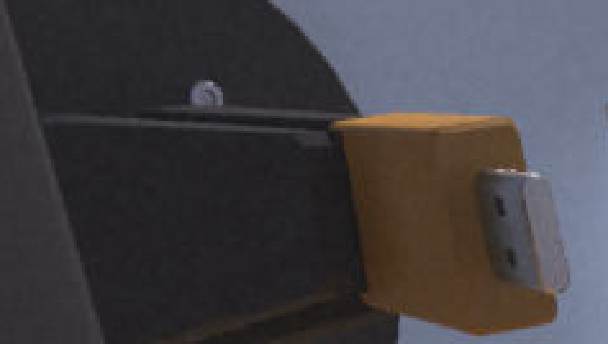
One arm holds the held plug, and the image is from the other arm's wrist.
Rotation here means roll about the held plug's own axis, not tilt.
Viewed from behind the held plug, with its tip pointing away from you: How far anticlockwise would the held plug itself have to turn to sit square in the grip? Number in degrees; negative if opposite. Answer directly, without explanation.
+5
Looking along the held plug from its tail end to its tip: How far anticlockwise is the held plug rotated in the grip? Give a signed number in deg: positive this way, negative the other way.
-5
